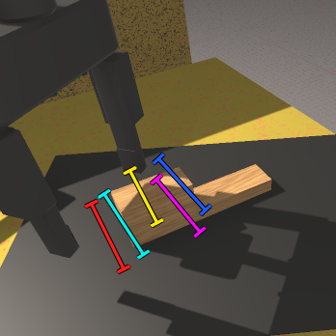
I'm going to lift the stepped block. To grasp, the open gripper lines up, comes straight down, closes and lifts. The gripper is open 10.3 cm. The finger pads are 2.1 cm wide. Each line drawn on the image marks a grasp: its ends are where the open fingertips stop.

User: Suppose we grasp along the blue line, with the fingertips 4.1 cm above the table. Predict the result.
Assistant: It's held firmly, and lifts cleanly.
